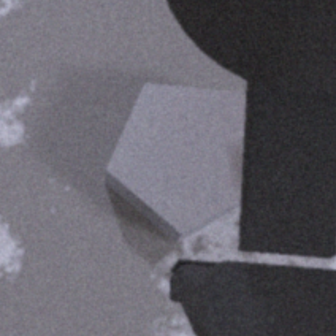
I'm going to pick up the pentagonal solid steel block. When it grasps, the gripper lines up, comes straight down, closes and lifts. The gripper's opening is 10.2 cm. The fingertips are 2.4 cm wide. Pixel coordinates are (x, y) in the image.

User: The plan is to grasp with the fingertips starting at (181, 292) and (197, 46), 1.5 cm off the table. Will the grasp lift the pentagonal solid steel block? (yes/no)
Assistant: yes
